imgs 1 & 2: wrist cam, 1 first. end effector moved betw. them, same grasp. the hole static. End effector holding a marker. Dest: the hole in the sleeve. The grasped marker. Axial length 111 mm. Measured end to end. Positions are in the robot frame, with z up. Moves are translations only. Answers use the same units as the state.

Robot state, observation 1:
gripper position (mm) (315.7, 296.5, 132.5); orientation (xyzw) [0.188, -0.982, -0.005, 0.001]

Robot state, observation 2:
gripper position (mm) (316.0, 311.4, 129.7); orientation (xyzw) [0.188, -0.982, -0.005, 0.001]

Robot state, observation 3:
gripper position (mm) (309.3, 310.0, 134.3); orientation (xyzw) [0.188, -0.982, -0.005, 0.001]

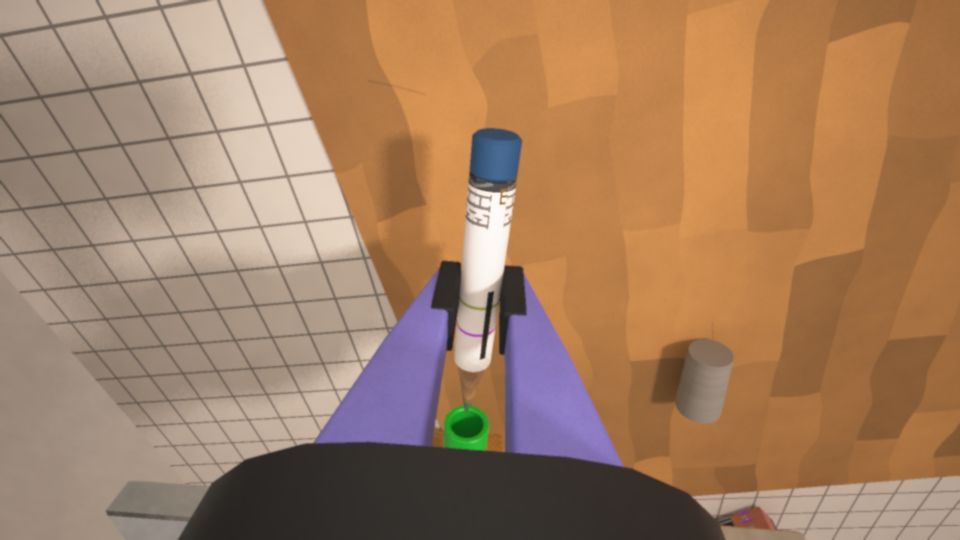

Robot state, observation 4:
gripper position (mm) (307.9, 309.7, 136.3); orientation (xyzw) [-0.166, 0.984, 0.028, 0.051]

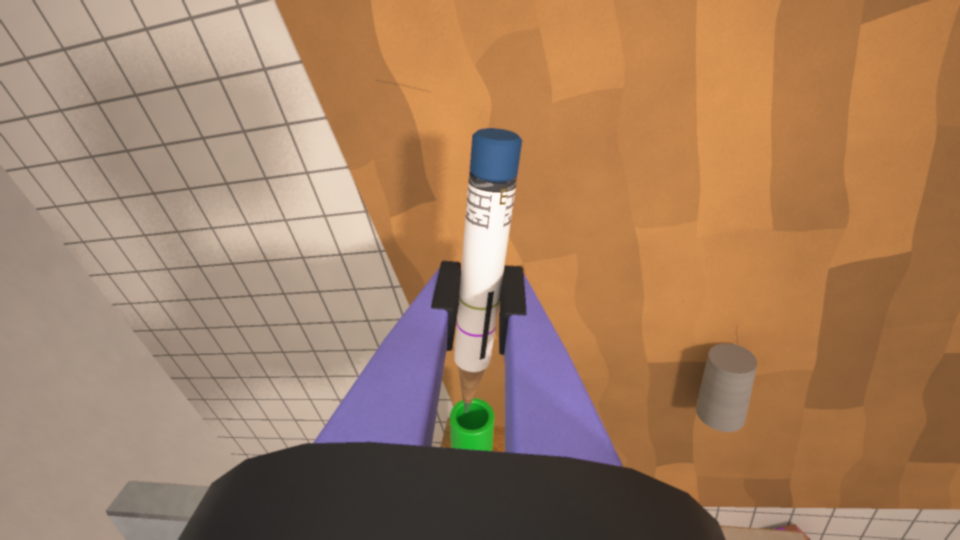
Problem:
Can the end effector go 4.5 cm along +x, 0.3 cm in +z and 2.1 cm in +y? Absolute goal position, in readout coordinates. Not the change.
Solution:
(352.9, 330.7, 139.3)
